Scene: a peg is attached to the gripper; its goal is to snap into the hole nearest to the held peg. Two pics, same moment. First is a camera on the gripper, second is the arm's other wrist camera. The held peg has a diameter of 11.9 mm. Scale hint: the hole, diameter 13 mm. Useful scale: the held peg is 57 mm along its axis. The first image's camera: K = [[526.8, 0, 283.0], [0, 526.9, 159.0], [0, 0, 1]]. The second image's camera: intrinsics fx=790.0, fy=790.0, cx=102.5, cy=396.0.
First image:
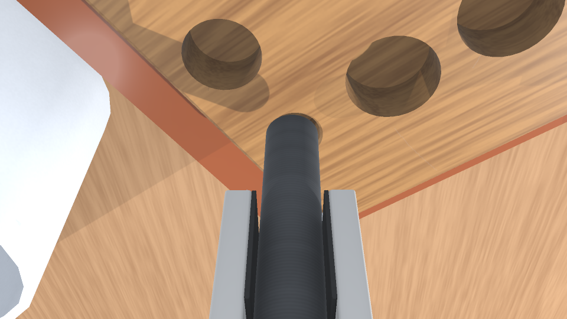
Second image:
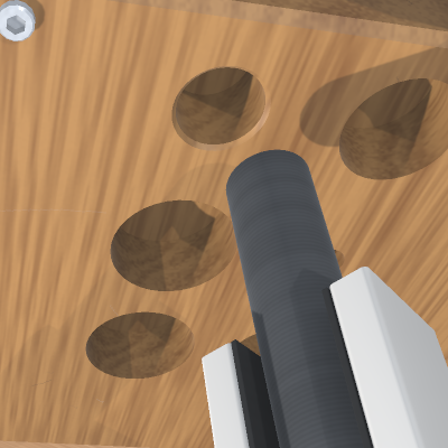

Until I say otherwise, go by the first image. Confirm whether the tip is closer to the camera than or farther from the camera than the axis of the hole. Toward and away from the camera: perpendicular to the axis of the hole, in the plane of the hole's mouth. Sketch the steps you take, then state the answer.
The first image: tip at x=291, y=133, hole at x=294, y=134
The second image: tip at x=266, y=180, hole at x=221, y=110
Let g be the gap along the axis, d the offset away from the first image's camera, and s the offset to the right in the first image
s ≈ -0.7 mm
In the first image it looks -0.4 mm out along the axis: 0.62 g + 0.78 d = -0.4
In the second image it looks 10.8 mm out along the axis: 0.61 g - 0.7 d + 0.37 s = 10.8
Solving: g = 9.2 mm, d = -7.8 mm
Answer: Closer

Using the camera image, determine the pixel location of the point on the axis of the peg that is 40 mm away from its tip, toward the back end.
x=290, y=276

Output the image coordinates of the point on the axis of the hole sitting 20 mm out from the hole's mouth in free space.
x=295, y=190

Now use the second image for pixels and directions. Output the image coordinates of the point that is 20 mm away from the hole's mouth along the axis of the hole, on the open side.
x=241, y=207

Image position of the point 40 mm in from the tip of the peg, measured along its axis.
x=327, y=413

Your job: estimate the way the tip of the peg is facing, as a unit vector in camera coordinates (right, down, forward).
[-0.06, -0.82, 0.57]

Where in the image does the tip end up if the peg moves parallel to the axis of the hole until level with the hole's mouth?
x=256, y=138

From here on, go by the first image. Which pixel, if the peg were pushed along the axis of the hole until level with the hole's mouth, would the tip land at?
x=291, y=109

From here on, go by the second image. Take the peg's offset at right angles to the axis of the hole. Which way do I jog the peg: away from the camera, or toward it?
toward

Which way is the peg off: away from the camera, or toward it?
away
